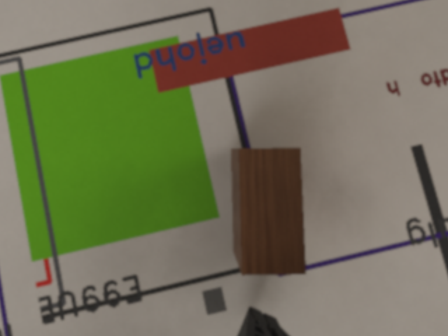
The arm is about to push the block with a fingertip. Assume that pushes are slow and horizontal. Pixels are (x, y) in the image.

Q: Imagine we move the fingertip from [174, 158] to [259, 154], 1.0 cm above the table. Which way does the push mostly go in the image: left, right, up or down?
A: right

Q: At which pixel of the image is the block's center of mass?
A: [264, 204]

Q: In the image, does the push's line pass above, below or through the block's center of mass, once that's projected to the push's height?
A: Above it

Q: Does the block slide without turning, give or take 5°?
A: No
